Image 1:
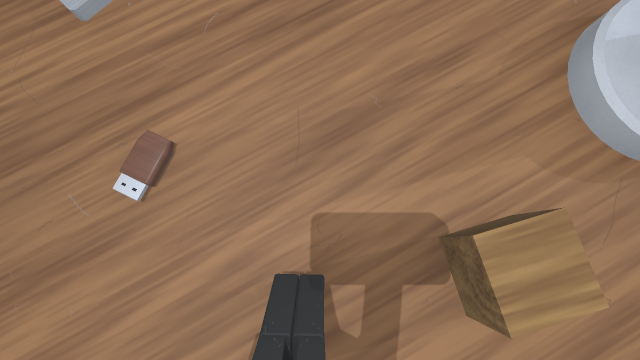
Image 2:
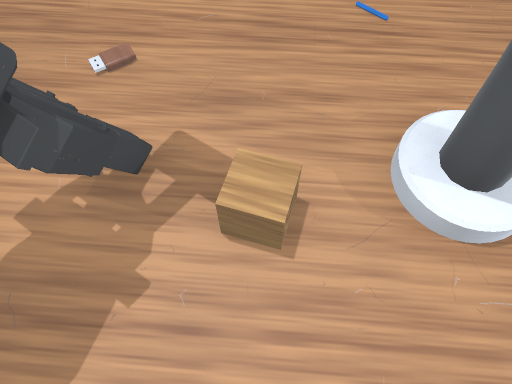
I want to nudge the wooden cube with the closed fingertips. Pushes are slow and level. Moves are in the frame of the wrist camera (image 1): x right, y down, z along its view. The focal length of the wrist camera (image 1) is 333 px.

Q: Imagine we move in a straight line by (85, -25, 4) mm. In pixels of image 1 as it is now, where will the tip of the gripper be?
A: (484, 237)

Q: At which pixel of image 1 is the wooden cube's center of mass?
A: (511, 267)

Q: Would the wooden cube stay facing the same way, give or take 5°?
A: No

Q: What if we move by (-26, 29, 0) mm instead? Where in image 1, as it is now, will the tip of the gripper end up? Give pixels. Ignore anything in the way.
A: (241, 358)

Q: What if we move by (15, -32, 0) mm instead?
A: (332, 223)
